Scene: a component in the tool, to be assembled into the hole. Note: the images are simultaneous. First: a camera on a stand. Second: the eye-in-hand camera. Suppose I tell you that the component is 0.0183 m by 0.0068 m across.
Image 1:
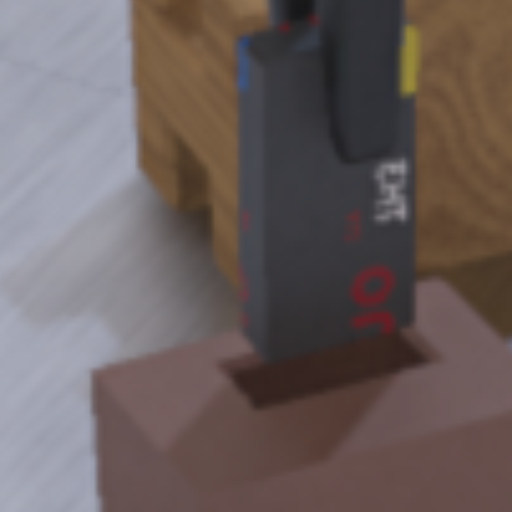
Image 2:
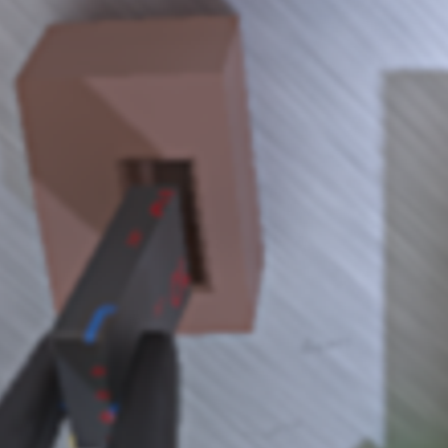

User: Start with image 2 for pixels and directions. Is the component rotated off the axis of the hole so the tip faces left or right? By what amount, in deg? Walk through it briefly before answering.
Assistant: Tip at [161, 239]
30 mm back along its center line: [105, 356]
If it were straight, that would be at [126, 357]
The difference has a component of 20.6 px left
At about 7.93 px/mm, that's 20.6 / 7.93 = 2.6 mm
Its rear end leans asin(2.6 / 30) = 5° that way, so its tip points right
=> 5 deg right

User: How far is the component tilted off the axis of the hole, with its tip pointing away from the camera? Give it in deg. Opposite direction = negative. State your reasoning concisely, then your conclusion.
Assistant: Tip at [161, 239]
30 mm back along its center line: [105, 356]
If it were straight, that would be at [126, 357]
The difference has a component of 5.7 px farther from the camera
At about 6.27 px/mm, that's 5.7 / 6.27 = 0.9 mm
Its rear end leans asin(0.9 / 30) = 2° that way, so its tip points closer to the camera
=> -2

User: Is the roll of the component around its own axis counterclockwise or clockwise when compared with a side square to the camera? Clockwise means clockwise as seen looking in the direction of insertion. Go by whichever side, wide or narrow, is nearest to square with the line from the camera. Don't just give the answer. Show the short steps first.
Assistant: Across its tip, its midline runs from [142, 239] to [181, 240]
Square to the camera, that would run from [143, 231] to [179, 248]
So it's rolled about 29° counterclockwise
=> Counterclockwise

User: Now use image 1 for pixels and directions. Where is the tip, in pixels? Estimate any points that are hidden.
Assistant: [328, 332]

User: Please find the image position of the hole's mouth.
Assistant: [329, 361]

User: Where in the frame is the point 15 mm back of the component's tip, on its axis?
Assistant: [327, 217]

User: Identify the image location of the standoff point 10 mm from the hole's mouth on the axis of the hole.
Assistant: [325, 281]

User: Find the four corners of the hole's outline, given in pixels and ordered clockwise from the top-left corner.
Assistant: [225, 364], [396, 319], [434, 357], [261, 404]

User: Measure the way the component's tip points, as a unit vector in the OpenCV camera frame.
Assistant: [0.03, 0.89, 0.46]

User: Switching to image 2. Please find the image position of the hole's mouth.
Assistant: [165, 227]

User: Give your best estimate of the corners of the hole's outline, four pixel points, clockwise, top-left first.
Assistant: [123, 164], [189, 162], [205, 287], [142, 289]

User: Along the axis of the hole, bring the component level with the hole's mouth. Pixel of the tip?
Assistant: [165, 227]

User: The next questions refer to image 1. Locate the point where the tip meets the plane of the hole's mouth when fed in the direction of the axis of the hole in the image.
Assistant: [329, 361]
